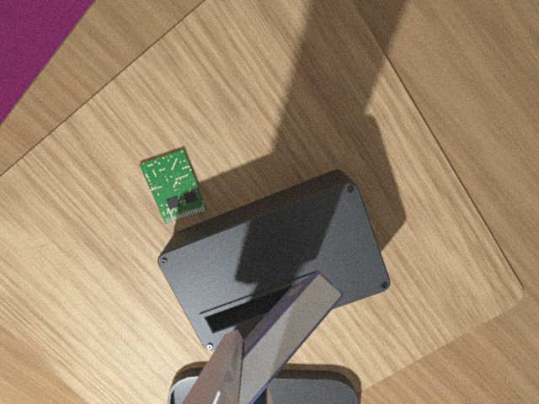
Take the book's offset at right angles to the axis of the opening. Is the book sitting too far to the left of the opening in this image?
Yes
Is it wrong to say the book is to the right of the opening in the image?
Yes
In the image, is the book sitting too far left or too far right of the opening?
Left
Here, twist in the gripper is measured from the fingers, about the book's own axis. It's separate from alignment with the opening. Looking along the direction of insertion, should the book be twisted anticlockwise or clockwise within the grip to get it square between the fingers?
clockwise
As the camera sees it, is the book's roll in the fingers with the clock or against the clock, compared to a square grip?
against the clock
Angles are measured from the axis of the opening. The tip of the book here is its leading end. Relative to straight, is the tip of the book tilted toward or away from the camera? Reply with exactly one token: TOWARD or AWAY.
AWAY
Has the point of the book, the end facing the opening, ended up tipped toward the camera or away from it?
Away from it
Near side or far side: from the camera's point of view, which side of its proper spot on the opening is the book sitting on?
Far side
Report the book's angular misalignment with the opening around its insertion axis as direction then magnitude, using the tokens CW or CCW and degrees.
CCW 24
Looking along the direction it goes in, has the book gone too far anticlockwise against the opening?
Yes
